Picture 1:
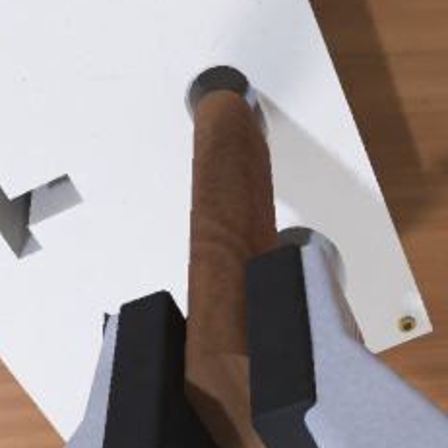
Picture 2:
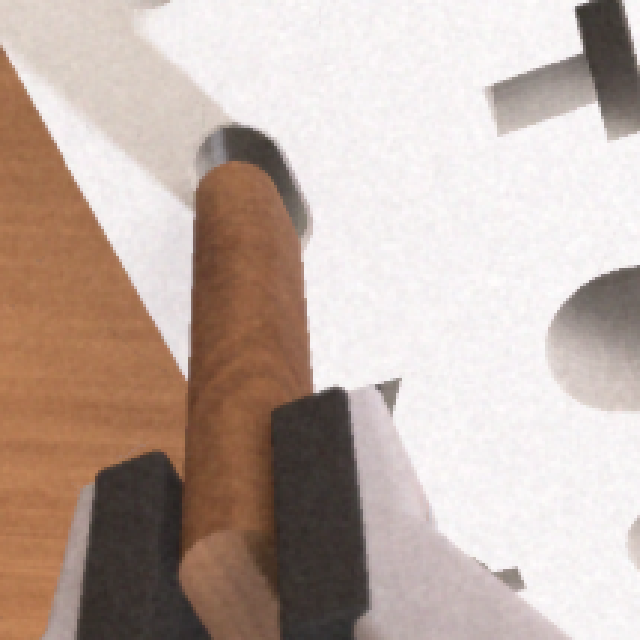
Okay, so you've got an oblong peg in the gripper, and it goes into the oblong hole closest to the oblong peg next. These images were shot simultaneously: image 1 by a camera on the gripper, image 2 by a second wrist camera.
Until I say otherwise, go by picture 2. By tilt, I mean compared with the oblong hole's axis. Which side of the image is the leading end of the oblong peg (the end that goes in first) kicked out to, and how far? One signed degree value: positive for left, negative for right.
5°
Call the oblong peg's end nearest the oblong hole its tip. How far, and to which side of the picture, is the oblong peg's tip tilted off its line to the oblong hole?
5° to the left
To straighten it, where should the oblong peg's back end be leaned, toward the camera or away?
It should be leaned away from the camera.
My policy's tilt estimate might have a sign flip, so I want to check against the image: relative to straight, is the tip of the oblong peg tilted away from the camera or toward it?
The tip is tilted away from the camera.
